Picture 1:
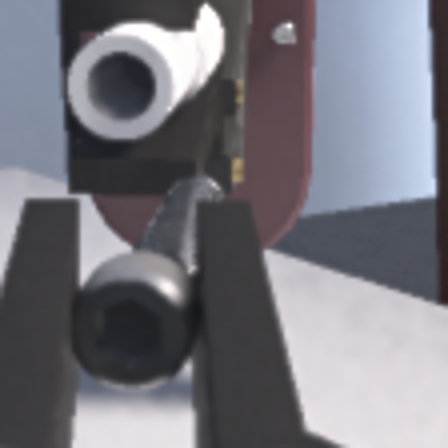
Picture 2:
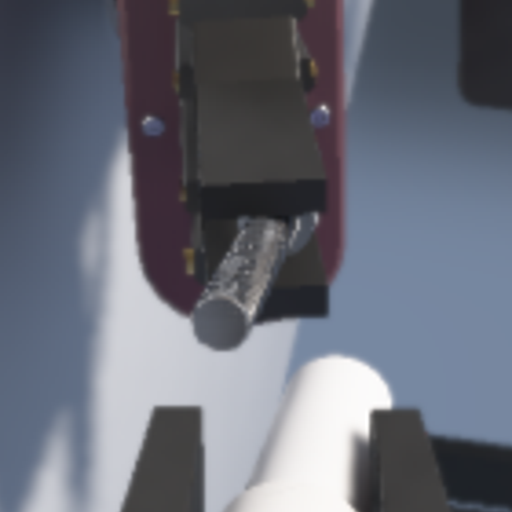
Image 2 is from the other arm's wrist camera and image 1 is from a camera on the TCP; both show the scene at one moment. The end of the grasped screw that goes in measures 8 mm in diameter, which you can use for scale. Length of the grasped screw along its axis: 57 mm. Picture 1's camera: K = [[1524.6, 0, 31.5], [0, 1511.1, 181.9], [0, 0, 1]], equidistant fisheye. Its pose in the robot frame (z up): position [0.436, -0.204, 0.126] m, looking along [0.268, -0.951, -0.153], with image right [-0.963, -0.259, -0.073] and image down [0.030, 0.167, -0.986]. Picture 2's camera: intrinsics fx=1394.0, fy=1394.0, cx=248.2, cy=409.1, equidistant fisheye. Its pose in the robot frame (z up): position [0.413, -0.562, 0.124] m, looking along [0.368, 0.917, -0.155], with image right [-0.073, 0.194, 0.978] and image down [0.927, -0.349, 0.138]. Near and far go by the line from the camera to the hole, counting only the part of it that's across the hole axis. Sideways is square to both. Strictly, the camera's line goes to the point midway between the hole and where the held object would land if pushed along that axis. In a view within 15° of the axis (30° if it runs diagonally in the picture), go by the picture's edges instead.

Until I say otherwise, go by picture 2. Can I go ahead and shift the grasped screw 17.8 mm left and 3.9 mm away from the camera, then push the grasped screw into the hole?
Not yet. That move goes the wrong way. Move the grasped screw 17.8 mm right and 3.9 mm away from the camera. Then guide it straight in.
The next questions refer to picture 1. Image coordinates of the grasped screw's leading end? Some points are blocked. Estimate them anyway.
(196, 203)
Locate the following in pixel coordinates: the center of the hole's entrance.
(121, 86)
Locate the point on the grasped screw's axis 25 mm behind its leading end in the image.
(172, 250)
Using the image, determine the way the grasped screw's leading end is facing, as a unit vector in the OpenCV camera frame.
[0.22, -0.20, 0.96]
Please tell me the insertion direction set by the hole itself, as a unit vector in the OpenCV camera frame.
[0.19, -0.18, 0.97]
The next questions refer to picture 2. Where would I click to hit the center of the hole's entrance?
(337, 408)
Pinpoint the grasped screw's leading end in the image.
(220, 324)
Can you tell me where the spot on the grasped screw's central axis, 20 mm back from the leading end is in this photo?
(245, 276)
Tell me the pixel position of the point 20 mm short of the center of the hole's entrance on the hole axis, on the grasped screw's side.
(355, 349)
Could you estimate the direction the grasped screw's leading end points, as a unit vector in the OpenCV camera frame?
[-0.16, 0.39, -0.91]
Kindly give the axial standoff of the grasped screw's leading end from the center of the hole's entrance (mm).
1.0 mm
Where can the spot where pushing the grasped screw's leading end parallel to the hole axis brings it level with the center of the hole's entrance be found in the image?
(218, 327)
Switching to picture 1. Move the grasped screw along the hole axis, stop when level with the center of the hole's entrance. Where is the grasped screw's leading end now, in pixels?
(197, 202)
